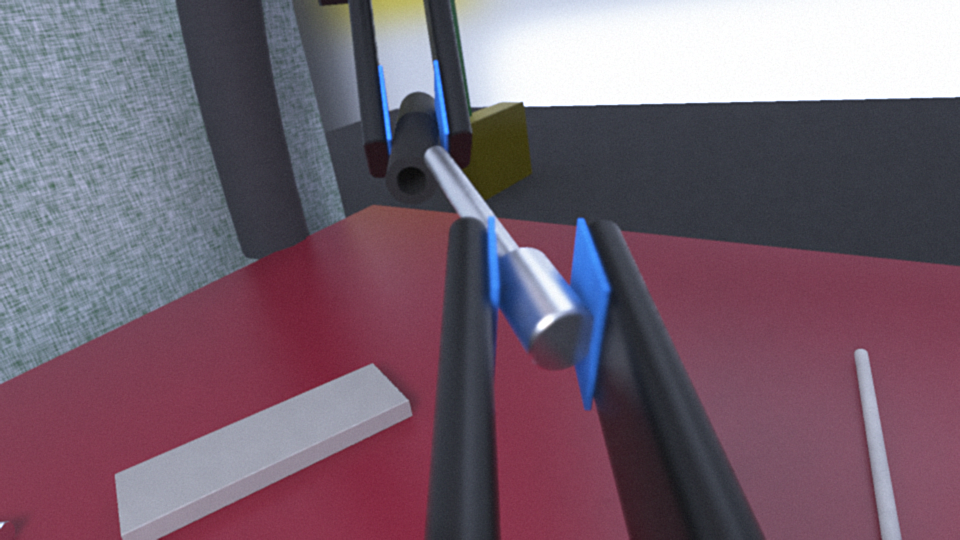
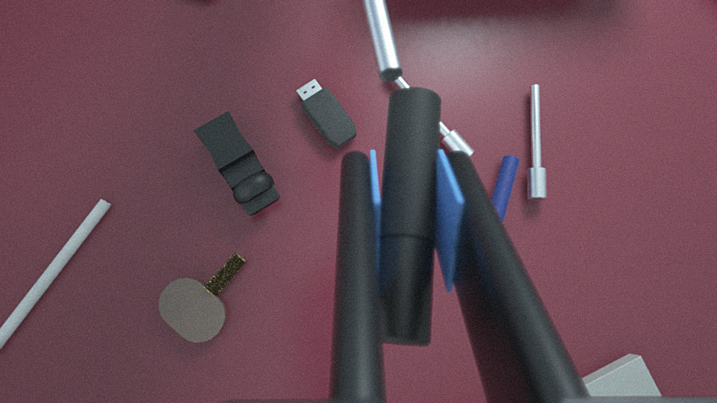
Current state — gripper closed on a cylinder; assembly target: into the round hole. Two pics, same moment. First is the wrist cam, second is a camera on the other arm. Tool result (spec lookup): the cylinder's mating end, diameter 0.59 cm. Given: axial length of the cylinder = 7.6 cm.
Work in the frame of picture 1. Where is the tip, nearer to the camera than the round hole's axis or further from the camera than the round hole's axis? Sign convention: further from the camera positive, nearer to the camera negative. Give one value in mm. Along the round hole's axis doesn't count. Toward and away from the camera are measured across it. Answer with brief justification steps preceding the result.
Picture 1: tip at (436, 157), round hole at (411, 180)
Picture 2: tip at (390, 74), round hole at (414, 101)
Let g be the gap along the axis, d the offset away from picture 1's camera, and s the offset to the right in picture 1
s ≈ 5.6 mm
In picture 1 it looks -6.4 mm out along the axis: 0.4 g + 0.92 d - 0.04 s = -6.4
In picture 2 it looks 6.1 mm out along the axis: 0.85 g - 0.52 d - 0.04 s = 6.1
Solving: g = 2.6 mm, d = -7.9 mm
Answer: -7.9
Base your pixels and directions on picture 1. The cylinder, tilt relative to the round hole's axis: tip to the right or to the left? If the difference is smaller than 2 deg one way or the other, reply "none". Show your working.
Tip at (436, 157)
50 mm back along its center line: (505, 257)
If it were straight, that would be at (433, 260)
The difference has a component of 73.0 px to the right
At about 5.55 px/mm, that's 73.0 / 5.55 = 13.2 mm
Its rear end leans asin(13.2 / 50) = 15° that way, so its tip points to the left
Answer: Left
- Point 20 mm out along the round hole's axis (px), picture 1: (407, 215)
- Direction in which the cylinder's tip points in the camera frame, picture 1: [-0.31, -0.51, 0.80]
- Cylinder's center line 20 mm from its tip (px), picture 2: (375, 10)
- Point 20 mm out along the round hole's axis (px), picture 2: (419, 36)
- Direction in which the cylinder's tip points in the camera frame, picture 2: [0.17, 0.92, -0.35]
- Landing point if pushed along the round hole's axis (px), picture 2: (389, 84)
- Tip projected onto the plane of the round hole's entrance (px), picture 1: (436, 153)
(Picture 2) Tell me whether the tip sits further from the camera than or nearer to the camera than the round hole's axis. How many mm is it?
Nearer, 7.2 mm
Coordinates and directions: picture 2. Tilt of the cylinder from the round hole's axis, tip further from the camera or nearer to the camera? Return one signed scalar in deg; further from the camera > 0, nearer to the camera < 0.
-1
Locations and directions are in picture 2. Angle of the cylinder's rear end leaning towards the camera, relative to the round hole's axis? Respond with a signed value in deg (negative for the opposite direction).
-1
